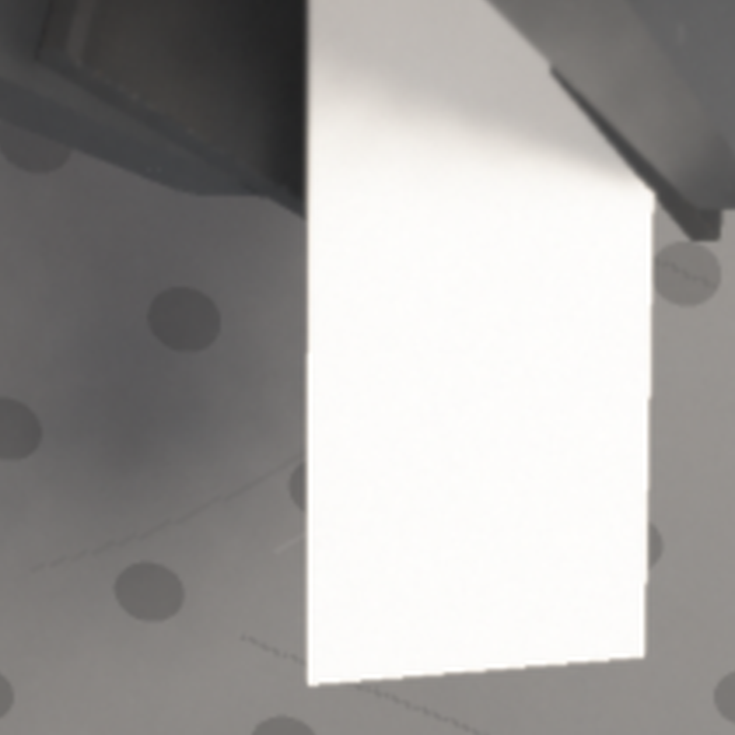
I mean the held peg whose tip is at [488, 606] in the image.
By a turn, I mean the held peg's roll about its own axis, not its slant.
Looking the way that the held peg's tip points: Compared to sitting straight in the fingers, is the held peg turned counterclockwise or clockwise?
counterclockwise
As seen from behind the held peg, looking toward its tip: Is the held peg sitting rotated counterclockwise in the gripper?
yes
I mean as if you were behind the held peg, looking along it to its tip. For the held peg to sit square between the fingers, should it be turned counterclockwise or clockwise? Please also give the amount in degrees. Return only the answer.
16.9 degrees clockwise
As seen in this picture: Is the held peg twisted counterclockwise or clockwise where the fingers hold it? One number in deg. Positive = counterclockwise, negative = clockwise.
16.9
